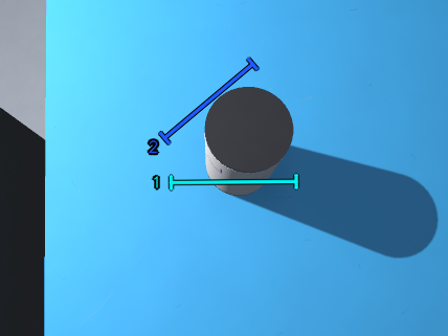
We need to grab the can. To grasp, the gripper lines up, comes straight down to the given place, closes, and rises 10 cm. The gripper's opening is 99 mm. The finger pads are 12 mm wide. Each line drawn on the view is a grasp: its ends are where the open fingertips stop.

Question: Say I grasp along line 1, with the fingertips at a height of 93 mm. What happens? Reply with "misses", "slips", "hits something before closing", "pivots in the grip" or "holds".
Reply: slips
